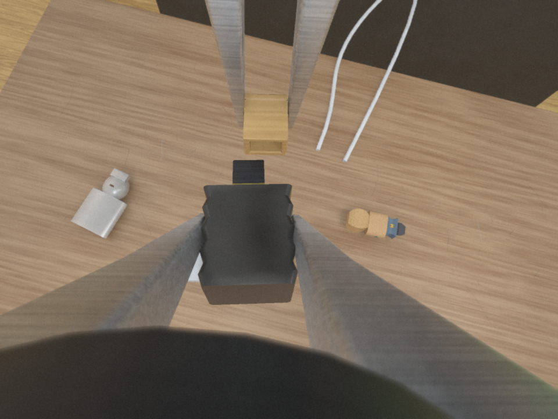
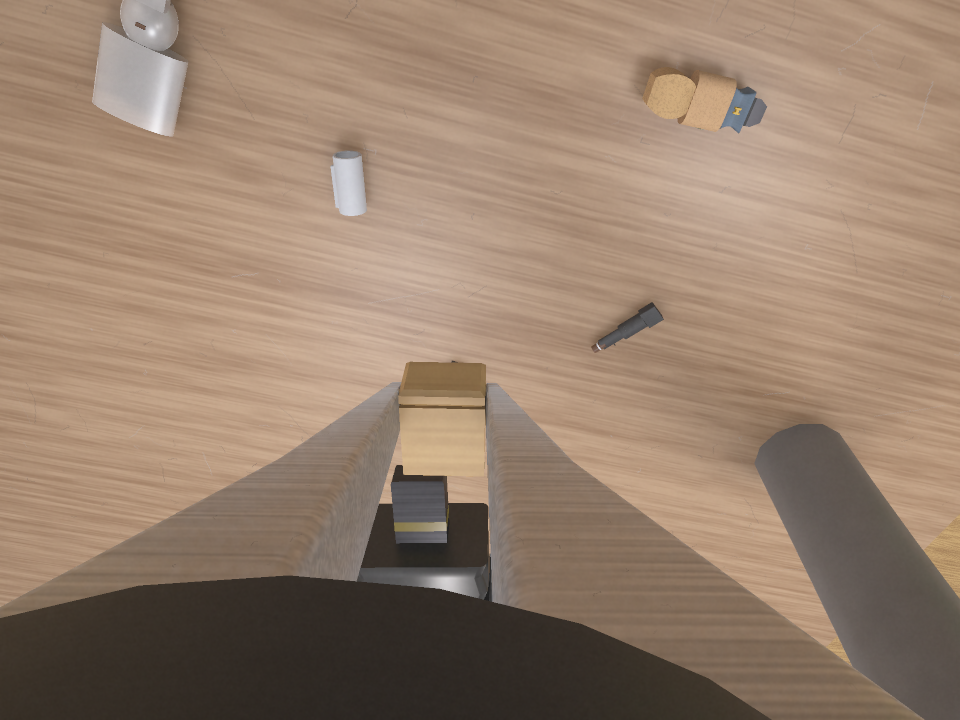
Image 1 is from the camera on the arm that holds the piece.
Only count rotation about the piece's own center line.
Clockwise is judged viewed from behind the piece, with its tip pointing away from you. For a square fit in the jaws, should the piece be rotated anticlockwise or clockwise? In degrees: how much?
0.0°
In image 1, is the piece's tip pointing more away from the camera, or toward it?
Away
